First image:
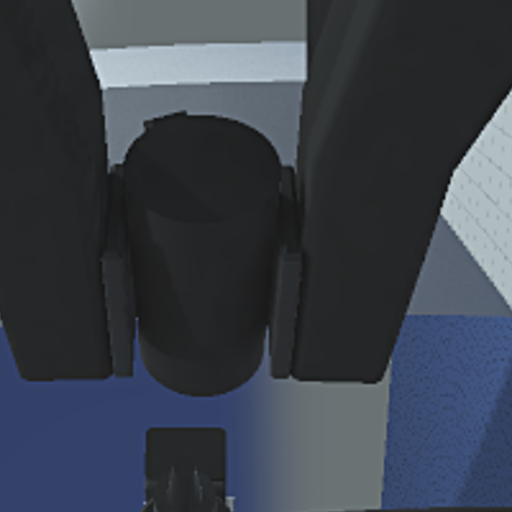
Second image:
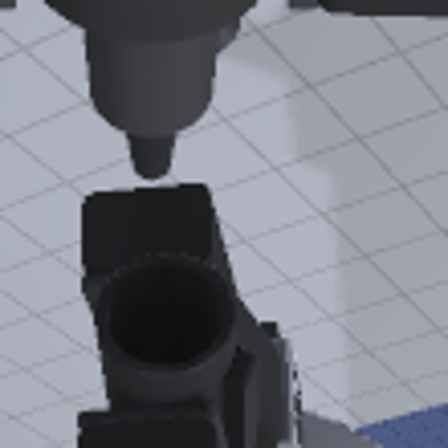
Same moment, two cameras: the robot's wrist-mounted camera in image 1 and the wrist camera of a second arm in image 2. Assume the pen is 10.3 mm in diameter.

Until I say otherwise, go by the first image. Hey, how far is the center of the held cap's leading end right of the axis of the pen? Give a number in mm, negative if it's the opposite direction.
2

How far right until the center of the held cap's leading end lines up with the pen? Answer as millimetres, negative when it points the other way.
-2

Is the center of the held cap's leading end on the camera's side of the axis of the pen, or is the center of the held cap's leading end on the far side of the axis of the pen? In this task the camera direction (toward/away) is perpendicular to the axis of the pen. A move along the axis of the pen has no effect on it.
Far side

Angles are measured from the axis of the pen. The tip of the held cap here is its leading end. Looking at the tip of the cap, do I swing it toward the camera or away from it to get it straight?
Away

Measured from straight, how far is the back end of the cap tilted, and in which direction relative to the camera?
3°, away from the camera
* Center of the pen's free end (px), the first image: [183, 466]
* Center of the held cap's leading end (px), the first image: [201, 345]
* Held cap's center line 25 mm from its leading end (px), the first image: [202, 191]
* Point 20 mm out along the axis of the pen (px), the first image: [181, 395]
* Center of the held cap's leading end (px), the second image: [164, 312]
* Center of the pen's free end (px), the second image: [151, 164]
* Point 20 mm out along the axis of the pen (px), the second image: [151, 287]
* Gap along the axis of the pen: 29 mm
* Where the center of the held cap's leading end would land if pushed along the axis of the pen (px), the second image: [167, 139]
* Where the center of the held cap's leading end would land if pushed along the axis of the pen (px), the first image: [201, 457]

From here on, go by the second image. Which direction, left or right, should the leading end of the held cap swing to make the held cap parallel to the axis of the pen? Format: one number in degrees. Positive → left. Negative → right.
-3
